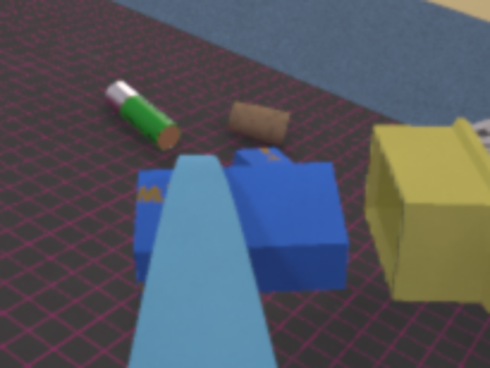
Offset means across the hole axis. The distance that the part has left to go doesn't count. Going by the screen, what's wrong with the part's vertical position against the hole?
It's low
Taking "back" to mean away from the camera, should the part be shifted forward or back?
back
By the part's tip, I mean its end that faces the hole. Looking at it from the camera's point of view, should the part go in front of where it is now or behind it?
behind
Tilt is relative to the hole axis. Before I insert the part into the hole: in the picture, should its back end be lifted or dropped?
Lifted
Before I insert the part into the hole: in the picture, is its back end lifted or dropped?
Dropped
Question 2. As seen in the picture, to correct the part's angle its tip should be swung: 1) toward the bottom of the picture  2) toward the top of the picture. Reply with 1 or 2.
1
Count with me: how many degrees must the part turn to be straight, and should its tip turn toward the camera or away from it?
3 degrees, away from the camera.
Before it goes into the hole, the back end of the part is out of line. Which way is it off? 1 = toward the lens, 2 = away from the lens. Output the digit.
2
